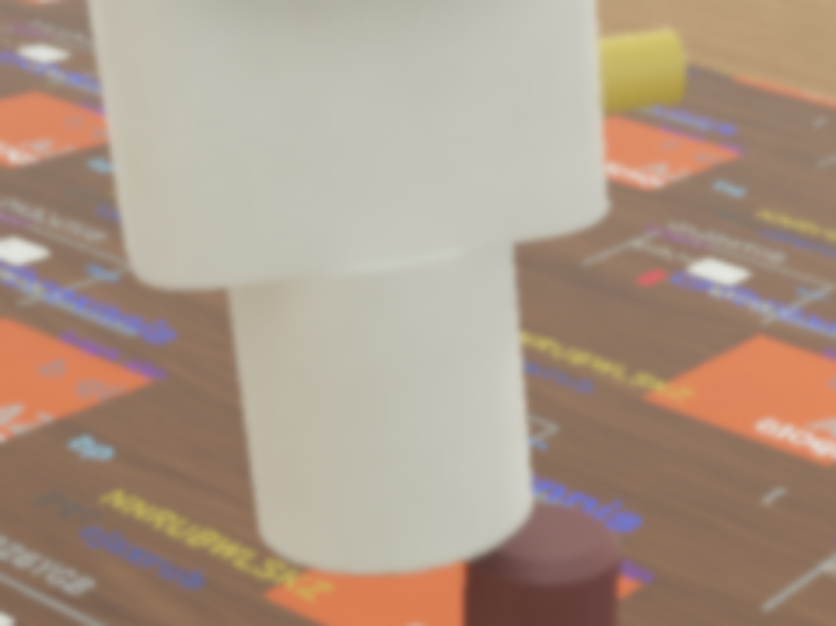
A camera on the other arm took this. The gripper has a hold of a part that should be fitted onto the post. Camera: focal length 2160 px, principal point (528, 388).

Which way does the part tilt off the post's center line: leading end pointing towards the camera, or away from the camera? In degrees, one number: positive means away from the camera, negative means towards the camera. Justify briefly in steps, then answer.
If it were straight, the part would be seen about 63° from end-on
It's seen about 64° from end-on
Its rear end leans 64 - 63 = 1° away from the camera, so its leading end points towards the camera
Answer: -1
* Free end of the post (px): (542, 530)
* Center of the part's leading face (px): (396, 514)
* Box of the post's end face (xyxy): [480, 501, 605, 561]
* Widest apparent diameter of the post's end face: 126 px
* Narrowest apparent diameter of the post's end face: 59 px
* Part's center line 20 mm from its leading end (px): (353, 109)
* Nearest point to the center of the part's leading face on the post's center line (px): (543, 510)
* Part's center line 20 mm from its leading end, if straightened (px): (398, 111)
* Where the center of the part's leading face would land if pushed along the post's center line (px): (396, 535)
